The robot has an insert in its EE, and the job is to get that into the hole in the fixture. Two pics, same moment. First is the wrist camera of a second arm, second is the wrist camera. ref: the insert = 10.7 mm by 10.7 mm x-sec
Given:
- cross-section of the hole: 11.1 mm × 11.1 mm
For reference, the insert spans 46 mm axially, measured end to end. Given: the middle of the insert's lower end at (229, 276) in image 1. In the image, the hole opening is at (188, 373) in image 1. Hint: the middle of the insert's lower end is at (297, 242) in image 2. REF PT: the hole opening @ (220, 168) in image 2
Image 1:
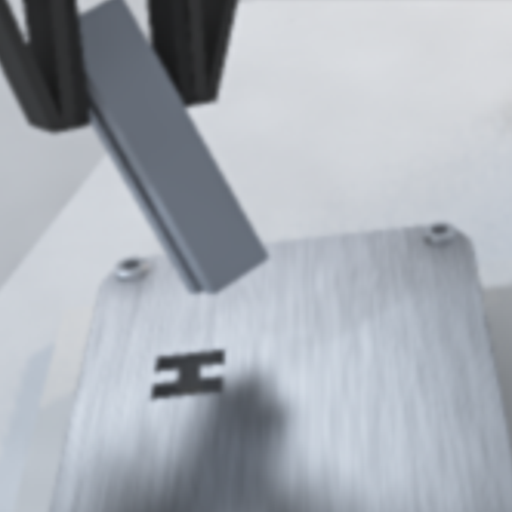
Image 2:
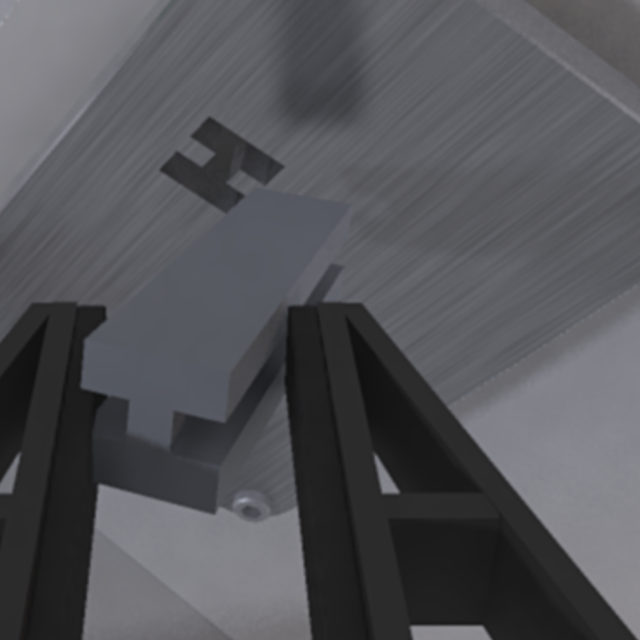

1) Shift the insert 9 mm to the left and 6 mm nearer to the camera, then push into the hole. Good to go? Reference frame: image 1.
No. Swing the insert's tail end 18 deg to the right and 20 deg nearer to the camera, pivoting on its tip. Twist it 35 deg clockwise, as seen from its tail end. Then make that move, and guide it straight in.

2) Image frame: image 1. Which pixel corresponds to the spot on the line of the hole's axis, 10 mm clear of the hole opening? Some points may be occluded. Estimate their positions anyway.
(177, 322)

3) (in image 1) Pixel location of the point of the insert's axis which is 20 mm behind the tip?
(166, 166)

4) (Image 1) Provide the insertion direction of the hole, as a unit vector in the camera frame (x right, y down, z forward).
[0.08, 0.87, 0.49]

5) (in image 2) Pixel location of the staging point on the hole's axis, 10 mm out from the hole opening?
(205, 224)

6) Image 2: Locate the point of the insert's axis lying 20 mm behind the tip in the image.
(249, 302)

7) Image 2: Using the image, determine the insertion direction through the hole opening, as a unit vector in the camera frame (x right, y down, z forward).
[0.19, -0.59, 0.79]

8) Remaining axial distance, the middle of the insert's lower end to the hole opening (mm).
13 mm

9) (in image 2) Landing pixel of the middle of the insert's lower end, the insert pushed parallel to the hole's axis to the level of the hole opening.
(310, 169)

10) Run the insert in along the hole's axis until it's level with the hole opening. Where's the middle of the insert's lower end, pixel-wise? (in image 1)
(241, 340)

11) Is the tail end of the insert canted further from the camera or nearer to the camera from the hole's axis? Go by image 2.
nearer

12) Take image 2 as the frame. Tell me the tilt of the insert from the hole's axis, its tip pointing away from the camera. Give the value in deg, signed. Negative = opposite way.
25
